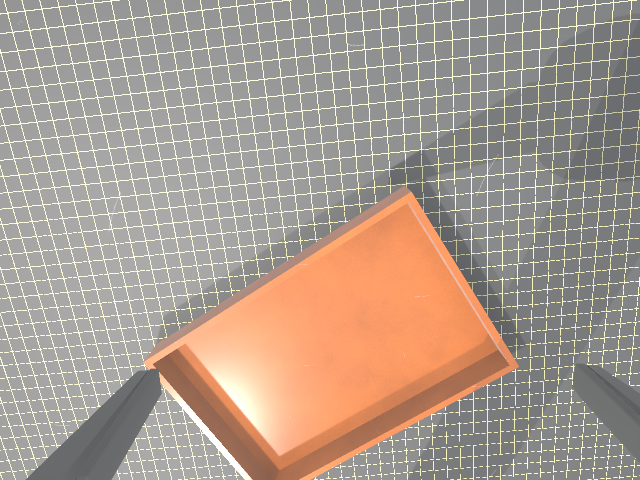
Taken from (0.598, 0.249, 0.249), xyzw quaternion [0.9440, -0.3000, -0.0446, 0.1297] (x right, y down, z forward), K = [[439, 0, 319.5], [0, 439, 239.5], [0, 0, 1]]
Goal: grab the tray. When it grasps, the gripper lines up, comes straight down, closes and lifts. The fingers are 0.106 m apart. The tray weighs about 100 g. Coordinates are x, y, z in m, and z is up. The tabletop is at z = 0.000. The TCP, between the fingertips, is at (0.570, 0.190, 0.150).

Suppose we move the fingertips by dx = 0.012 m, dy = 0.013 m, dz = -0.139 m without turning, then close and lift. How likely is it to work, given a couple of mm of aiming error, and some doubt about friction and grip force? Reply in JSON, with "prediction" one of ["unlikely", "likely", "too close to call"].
{"prediction": "unlikely"}

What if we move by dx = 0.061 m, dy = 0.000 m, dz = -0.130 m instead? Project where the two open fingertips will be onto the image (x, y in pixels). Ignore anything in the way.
(338, 176) and (543, 173)

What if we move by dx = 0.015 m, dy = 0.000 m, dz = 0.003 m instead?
(203, 356) and (637, 351)
